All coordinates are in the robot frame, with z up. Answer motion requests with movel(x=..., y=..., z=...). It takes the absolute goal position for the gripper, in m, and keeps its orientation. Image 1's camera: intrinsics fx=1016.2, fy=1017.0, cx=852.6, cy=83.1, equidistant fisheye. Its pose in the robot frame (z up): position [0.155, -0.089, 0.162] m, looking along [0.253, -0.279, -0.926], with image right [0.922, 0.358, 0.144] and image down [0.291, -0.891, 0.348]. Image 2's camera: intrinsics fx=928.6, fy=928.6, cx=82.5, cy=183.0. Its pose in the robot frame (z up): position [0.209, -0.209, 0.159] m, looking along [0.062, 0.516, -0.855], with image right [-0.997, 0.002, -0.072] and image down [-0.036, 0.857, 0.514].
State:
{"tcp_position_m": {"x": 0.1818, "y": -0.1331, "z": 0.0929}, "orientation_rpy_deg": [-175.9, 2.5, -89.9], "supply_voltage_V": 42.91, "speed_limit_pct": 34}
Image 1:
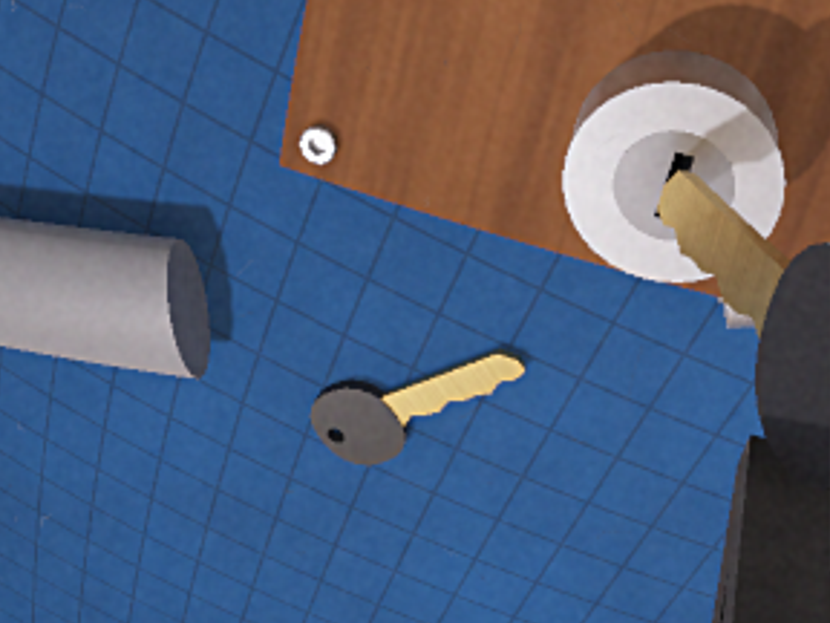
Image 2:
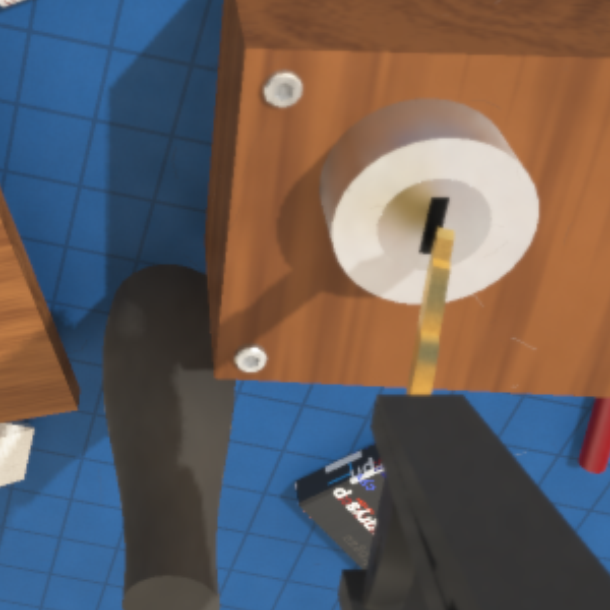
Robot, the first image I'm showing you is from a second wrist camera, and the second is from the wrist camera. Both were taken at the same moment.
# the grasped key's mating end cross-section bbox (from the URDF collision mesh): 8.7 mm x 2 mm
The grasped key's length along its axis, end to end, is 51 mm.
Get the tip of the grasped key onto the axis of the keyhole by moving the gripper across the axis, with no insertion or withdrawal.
movel(x=0.1824, y=-0.1328, z=0.0929)
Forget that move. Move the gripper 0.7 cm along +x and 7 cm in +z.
movel(x=0.1888, y=-0.1331, z=0.1629)
